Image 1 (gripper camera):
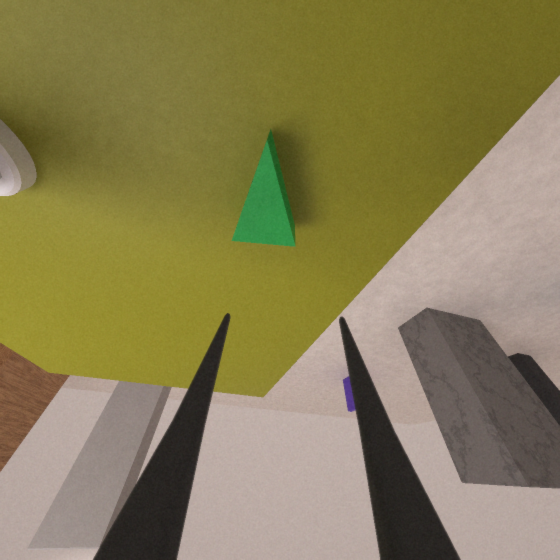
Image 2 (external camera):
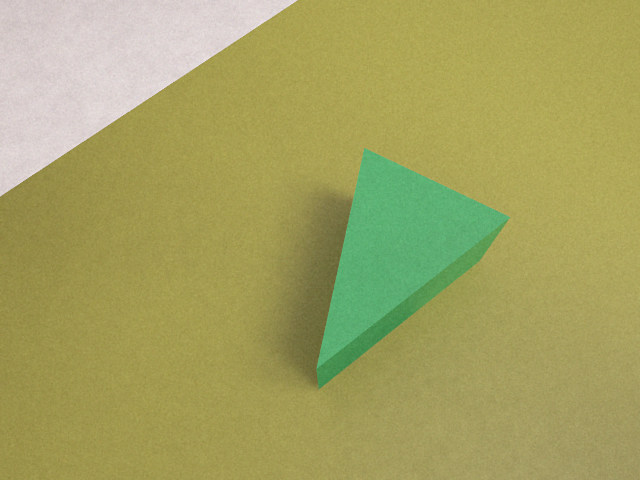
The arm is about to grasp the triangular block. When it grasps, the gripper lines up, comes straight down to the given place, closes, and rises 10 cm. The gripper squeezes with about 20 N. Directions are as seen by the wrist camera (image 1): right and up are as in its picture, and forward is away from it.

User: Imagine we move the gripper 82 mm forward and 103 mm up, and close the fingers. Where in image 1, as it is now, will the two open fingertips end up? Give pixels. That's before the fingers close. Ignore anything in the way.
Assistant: (250, 197) and (314, 198)

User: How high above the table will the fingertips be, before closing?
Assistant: 15 mm

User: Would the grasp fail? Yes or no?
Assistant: Yes
